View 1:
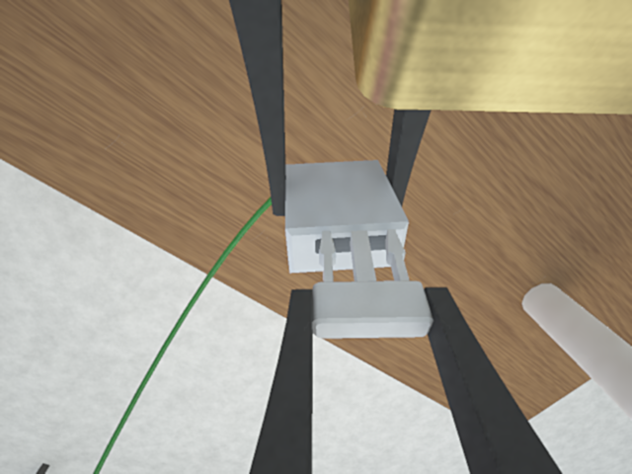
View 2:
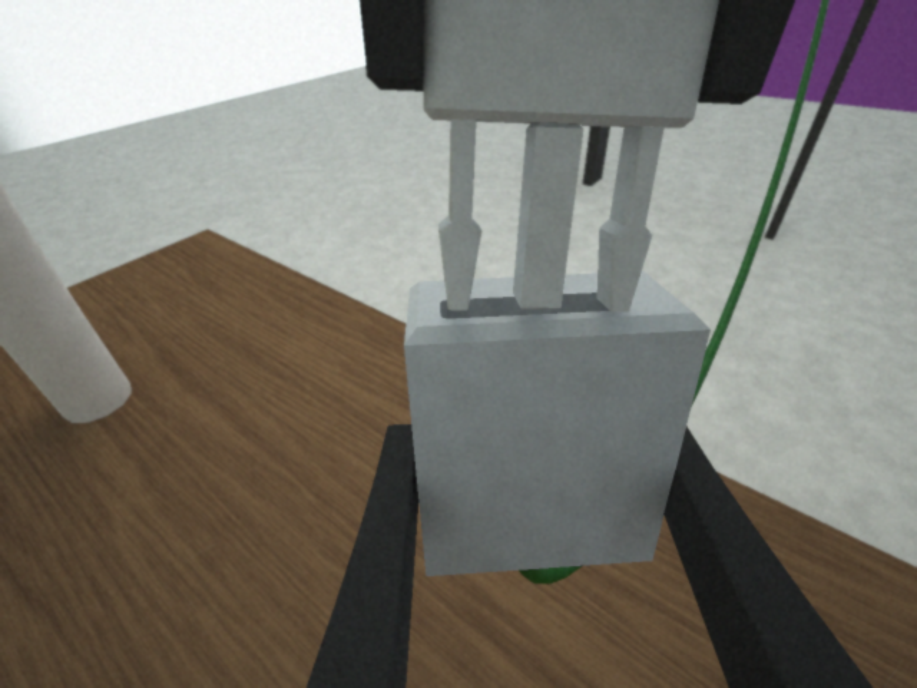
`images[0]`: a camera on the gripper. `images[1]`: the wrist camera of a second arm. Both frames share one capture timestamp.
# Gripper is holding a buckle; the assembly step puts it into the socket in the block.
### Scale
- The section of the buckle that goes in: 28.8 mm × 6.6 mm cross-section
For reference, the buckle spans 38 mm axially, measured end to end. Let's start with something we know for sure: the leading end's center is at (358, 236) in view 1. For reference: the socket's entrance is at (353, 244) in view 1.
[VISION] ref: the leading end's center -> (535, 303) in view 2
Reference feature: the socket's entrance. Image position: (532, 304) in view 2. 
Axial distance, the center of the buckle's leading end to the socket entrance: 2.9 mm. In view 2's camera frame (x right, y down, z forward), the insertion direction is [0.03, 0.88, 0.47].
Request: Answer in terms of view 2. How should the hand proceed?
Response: Tilt the buckle's back end 3 deg to the left and 5 deg toward the viewer, pivoting on its leading end. Move the buckle 6 mm away from the viewer. Then slide it straight in.
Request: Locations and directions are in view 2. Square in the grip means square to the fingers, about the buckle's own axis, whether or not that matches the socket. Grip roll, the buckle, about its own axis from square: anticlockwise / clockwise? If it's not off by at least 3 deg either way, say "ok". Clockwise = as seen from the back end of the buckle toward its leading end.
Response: ok
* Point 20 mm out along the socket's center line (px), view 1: (363, 282)
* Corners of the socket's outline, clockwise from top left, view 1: (314, 239), (393, 234), (391, 249), (315, 254)
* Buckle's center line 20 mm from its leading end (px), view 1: (364, 279)
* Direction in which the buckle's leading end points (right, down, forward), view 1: [0.00, -0.68, 0.73]
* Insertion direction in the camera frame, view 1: [-0.07, -0.62, 0.78]
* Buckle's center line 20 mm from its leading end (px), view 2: (550, 156)
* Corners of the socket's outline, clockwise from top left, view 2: (439, 300), (615, 291), (632, 309), (440, 319)
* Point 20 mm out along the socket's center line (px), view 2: (539, 173)
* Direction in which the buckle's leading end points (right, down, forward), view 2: [-0.03, 0.91, 0.40]
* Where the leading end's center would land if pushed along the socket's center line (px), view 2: (534, 321)
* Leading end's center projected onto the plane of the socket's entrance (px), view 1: (357, 231)
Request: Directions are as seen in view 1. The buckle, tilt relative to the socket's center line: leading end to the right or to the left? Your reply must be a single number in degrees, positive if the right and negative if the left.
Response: 5
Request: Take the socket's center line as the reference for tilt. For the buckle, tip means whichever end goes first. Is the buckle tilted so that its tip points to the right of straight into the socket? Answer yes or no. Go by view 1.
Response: yes
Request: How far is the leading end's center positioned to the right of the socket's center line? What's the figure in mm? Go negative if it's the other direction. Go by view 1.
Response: 2
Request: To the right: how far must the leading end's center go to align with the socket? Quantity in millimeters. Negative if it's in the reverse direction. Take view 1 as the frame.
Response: -2
